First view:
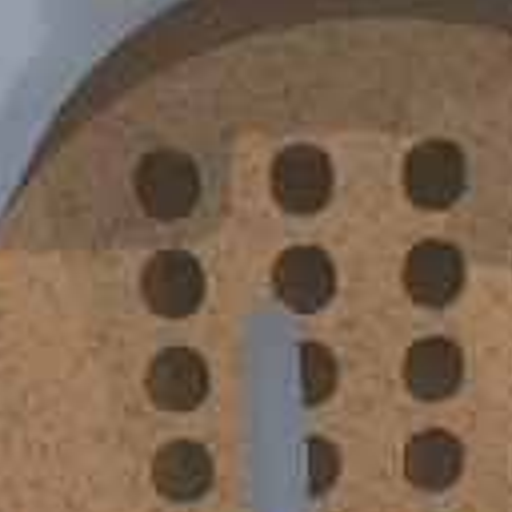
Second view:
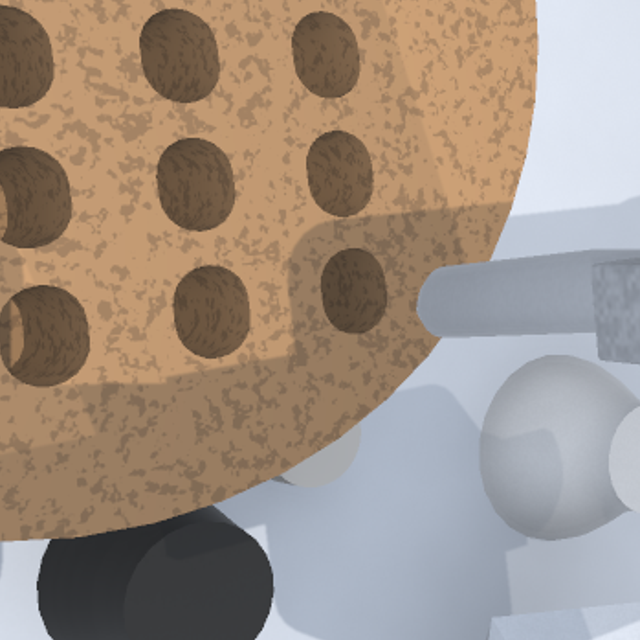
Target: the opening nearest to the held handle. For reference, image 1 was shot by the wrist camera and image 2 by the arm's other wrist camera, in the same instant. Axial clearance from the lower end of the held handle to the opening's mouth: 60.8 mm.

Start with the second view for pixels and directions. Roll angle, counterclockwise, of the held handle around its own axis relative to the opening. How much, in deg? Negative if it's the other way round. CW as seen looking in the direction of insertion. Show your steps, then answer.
Across its leading end, its midline runs from (427, 323) to (435, 282)
Matched to the opening, that would run from (434, 323) to (428, 282)
So it's rolled about 20° clockwise
Final answer: -20
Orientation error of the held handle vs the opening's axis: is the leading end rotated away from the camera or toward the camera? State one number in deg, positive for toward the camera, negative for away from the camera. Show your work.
If it were straight, the held handle would be seen about 32° from end-on
It's seen about 30° from end-on
Its rear end leans 32 - 30 = 2° toward the camera, so its leading end points away from the camera
Final answer: -2
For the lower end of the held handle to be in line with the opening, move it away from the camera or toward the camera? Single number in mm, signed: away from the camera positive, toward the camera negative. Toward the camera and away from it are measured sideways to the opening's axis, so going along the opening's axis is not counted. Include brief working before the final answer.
The second view: leading end at (431, 303), opening at (212, 311)
The first view: leading end at (267, 316), opening at (301, 179)
Let g be the gap along the axis, d the offset away from the second view's camera, and s the offset downward in the second view
s ≈ -1.2 mm
In the second view it looks 30.3 mm out along the axis: 0.39 g + 0.92 d + 0.01 s = 30.3
In the first view it looks 21.9 mm out along the axis: 0.36 g - 0.16 d - 0.92 s = 21.9
Solving: g = 60.9 mm, d = 7.1 mm
Final answer: -7.1
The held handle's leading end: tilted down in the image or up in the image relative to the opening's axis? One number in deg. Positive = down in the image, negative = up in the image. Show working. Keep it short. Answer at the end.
Leading end at (431, 303)
30 mm back along its center line: (548, 294)
If it were straight, that would be at (554, 301)
The difference has a component of 7.6 px up in the image
At about 7.64 px/mm, that's 7.6 / 7.64 = 1.0 mm
Its rear end leans asin(1.0 / 30) = 2° that way, so its leading end points down in the image
Final answer: 2
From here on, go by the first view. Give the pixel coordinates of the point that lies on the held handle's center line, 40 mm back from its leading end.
(275, 463)
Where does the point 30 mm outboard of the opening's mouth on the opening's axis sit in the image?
(305, 237)
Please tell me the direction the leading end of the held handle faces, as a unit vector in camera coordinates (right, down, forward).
[-0.09, -0.29, 0.95]
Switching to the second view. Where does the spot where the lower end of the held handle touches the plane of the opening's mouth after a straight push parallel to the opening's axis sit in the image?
(250, 304)
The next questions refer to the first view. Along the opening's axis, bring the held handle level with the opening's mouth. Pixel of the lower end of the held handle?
(267, 181)
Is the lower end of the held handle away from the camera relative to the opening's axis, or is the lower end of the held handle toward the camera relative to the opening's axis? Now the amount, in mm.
away, 0.2 mm
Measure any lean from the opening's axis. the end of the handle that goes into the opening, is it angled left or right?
left
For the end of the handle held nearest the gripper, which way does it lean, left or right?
right
